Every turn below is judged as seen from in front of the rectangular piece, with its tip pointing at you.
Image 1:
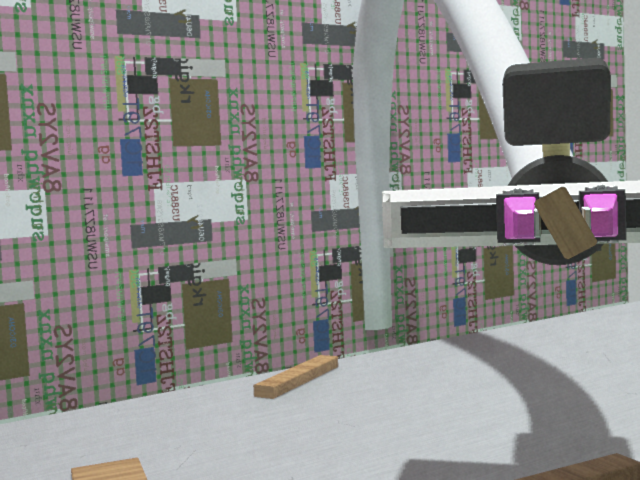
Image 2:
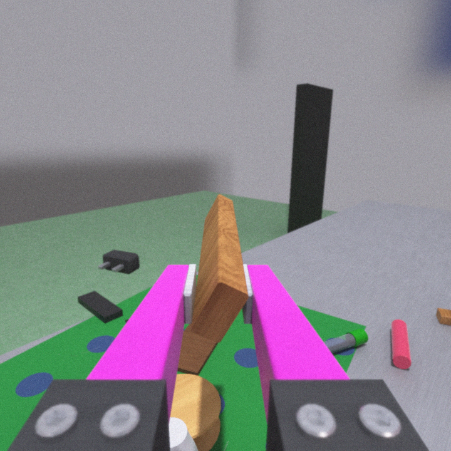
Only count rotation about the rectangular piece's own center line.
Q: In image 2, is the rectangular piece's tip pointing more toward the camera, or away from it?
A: away

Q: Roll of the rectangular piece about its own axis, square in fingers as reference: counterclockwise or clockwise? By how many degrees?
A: 28° counterclockwise
